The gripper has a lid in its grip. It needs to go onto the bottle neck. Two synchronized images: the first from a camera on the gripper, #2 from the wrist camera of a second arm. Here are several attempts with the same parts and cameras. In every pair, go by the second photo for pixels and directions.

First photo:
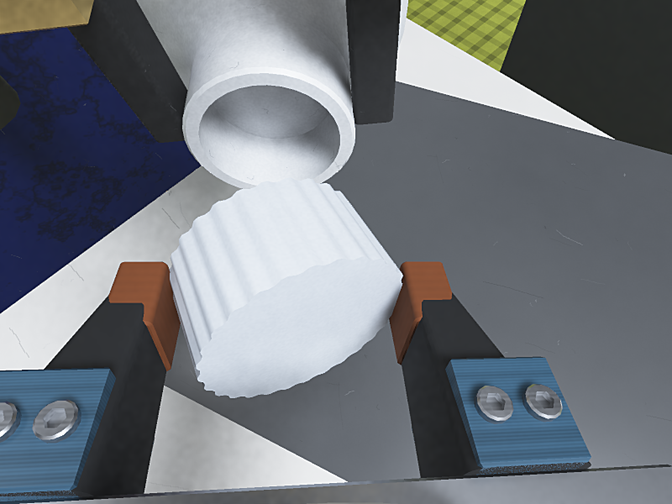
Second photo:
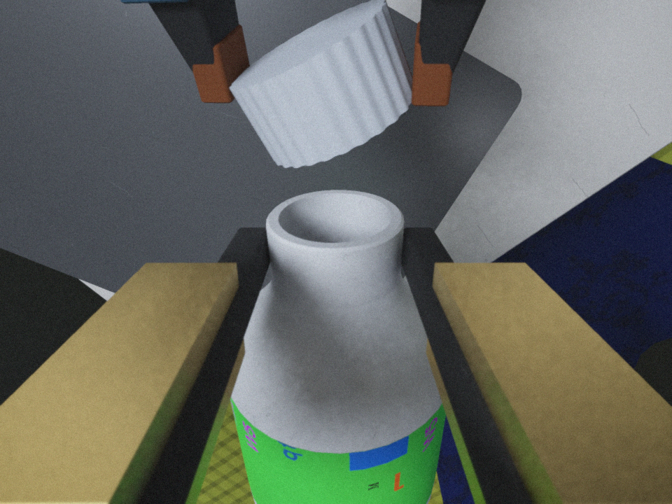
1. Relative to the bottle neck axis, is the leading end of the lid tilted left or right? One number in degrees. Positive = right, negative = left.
24
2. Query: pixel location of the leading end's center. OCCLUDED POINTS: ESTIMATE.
(341, 121)
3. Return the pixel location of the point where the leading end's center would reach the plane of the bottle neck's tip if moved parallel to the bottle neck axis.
(342, 199)

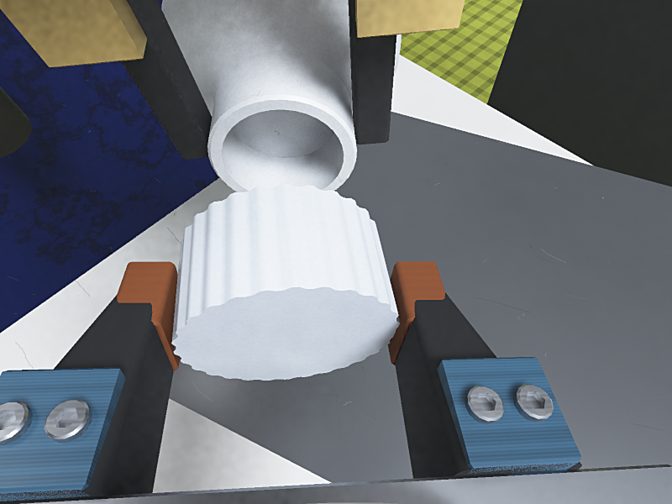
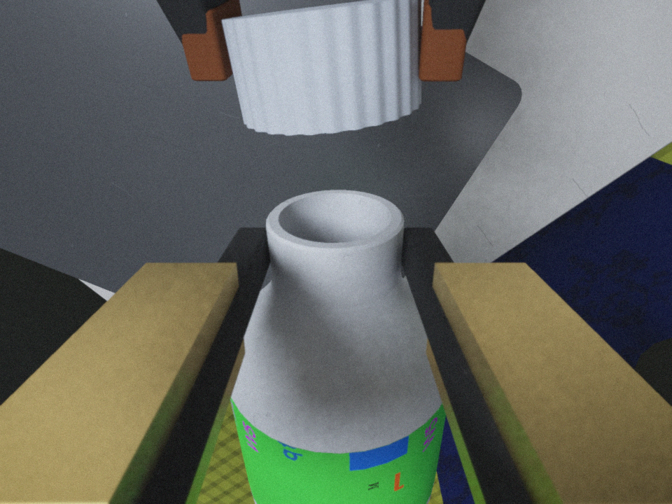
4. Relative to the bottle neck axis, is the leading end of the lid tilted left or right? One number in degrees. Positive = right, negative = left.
5
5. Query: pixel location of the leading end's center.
(331, 108)
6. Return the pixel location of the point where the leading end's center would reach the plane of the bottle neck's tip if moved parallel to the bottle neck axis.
(334, 215)

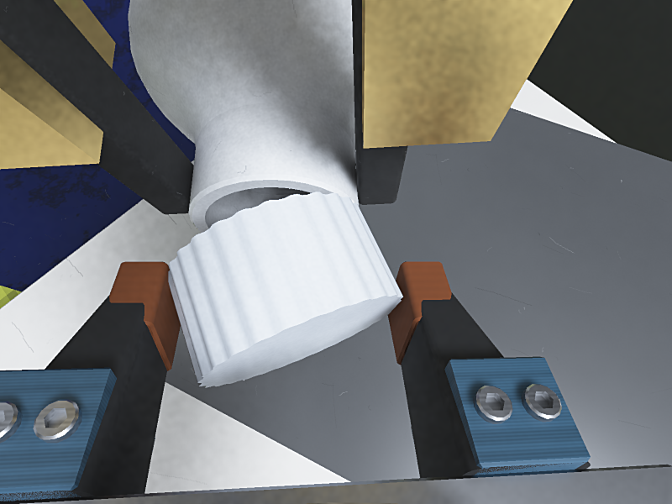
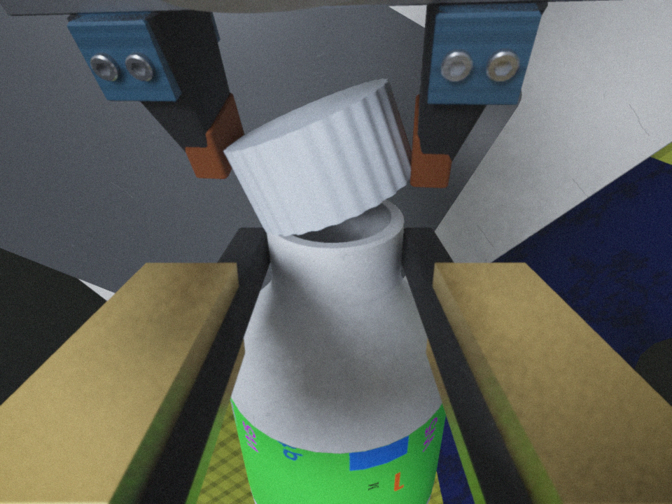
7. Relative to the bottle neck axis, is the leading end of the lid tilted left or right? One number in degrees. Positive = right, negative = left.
20
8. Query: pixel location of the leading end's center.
(337, 192)
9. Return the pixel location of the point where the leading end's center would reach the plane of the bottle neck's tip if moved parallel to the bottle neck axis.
(337, 219)

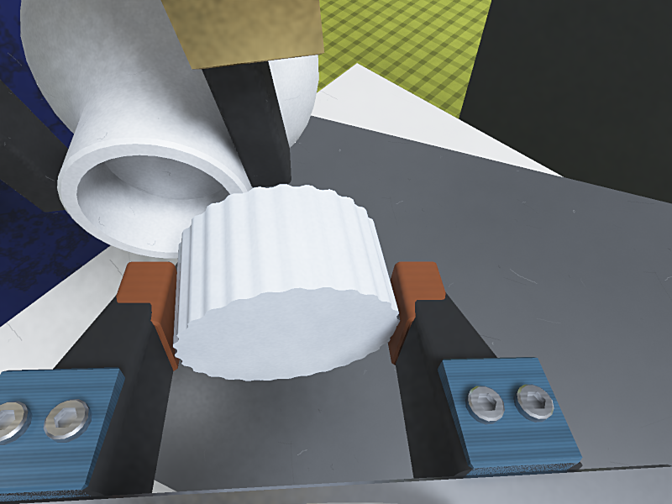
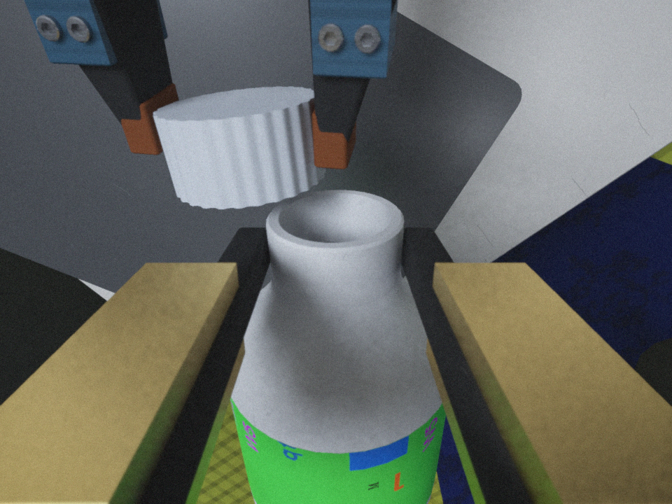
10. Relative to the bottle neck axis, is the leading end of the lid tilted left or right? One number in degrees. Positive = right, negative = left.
3
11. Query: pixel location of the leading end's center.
(252, 178)
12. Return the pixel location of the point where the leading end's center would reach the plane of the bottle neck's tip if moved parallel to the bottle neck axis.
(255, 202)

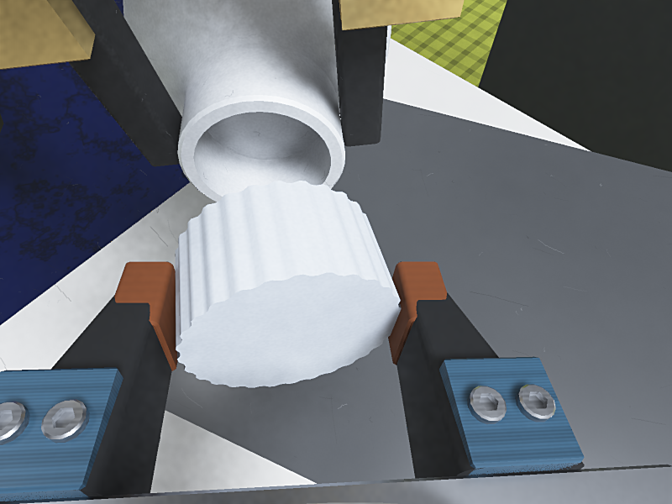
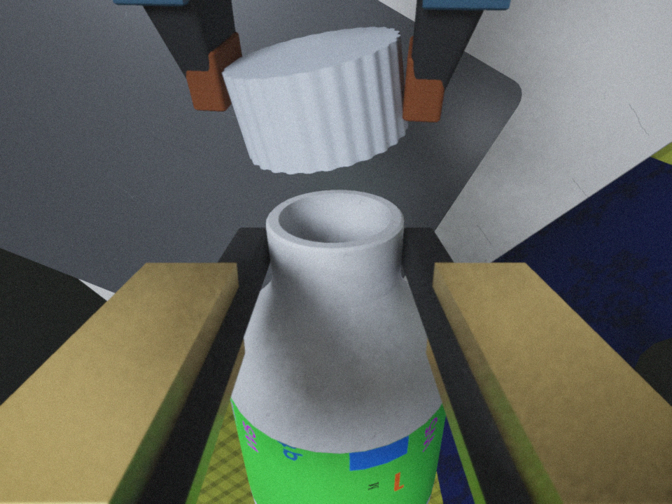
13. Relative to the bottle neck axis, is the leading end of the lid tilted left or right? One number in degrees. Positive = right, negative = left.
9
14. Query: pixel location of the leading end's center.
(327, 136)
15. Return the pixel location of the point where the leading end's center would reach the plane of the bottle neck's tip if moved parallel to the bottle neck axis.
(329, 205)
